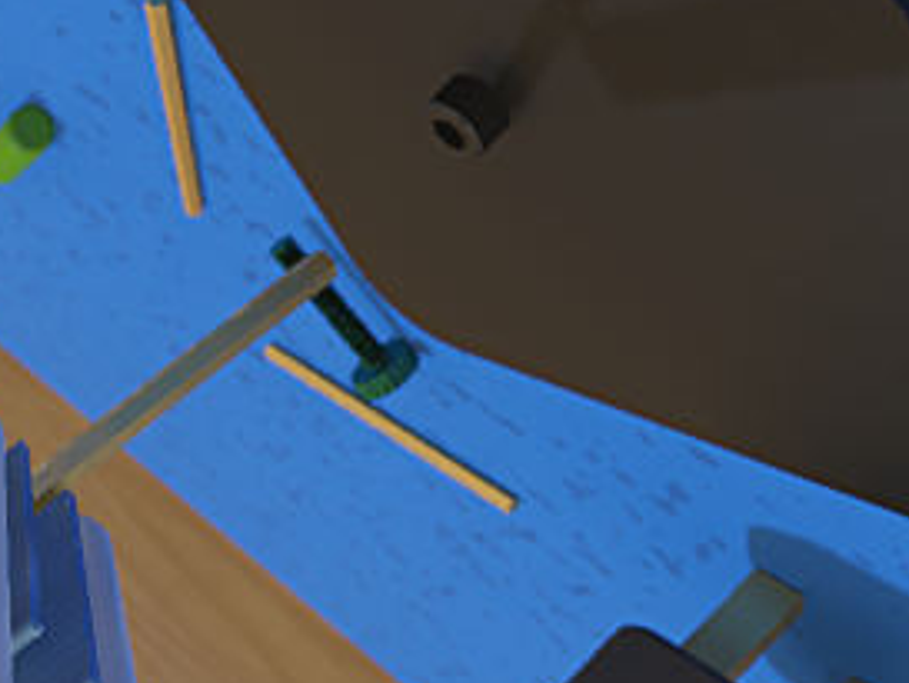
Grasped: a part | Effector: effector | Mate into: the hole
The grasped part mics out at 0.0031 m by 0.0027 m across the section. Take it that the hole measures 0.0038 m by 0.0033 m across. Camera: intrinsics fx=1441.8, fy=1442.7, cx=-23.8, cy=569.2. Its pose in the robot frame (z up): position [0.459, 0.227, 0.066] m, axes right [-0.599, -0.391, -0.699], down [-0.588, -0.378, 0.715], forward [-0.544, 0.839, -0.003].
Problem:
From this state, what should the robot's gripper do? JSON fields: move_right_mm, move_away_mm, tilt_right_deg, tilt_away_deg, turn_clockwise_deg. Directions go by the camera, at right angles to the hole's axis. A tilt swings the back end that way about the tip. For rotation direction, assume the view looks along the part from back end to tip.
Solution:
{"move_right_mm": -0.2, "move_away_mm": -0.9, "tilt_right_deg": 7, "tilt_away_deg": 16, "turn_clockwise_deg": 14}
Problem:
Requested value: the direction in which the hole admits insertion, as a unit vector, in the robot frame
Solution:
[0.00, 0.00, -1.00]
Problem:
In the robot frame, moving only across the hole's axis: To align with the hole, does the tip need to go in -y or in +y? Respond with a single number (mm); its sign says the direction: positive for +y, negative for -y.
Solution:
-1
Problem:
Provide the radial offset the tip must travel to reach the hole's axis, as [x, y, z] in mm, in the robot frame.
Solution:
[0.7, -0.6, 0.0]
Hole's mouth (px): (448, 134)
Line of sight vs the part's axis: 56.7 degrees
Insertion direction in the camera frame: [0.70, -0.72, 0.00]
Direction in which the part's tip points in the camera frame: [0.76, -0.60, 0.27]
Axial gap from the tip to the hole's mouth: 15 mm
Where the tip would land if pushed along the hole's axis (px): (447, 139)
